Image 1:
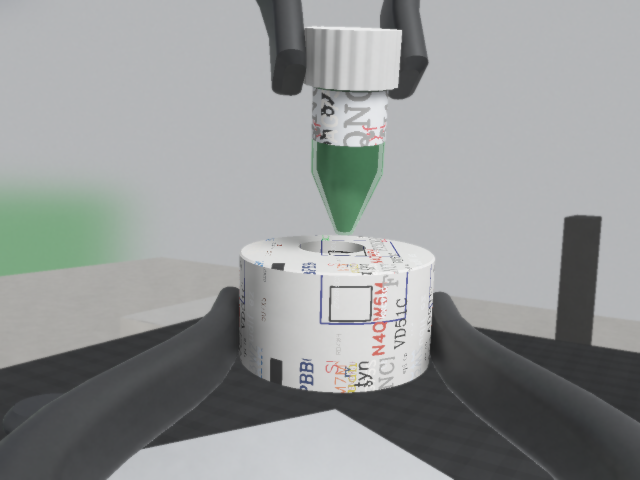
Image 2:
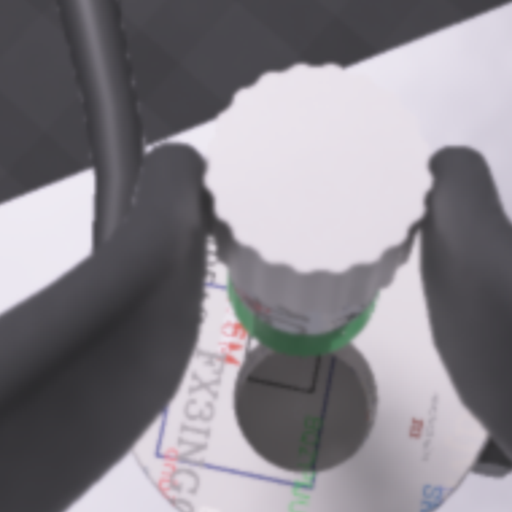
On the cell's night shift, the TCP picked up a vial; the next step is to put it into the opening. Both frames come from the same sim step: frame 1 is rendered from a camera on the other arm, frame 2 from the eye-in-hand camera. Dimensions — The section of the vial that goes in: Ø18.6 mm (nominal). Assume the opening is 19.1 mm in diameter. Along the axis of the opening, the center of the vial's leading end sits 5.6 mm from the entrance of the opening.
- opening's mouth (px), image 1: x=332, y=246
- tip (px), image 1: x=343, y=232
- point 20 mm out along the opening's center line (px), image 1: x=334, y=176
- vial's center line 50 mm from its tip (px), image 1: x=352, y=36
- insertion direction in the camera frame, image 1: [-0.02, 0.99, 0.17]
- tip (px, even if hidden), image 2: x=297, y=325
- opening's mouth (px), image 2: x=305, y=398
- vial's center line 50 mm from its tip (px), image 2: x=317, y=172
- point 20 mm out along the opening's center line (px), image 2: x=308, y=382
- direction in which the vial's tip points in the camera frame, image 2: [-0.03, 0.48, 0.88]
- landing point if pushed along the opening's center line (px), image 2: x=296, y=331
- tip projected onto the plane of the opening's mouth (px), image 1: x=343, y=253

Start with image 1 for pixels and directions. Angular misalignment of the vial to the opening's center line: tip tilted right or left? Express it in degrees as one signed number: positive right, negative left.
-1

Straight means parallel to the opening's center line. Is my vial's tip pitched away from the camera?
Yes.

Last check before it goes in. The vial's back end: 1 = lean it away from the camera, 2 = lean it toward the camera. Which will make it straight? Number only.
1

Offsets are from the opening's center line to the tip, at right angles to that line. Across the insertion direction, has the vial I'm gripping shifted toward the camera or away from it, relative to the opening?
It has shifted toward the camera.

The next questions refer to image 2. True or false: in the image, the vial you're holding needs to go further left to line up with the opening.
False

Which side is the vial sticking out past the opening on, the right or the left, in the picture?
left
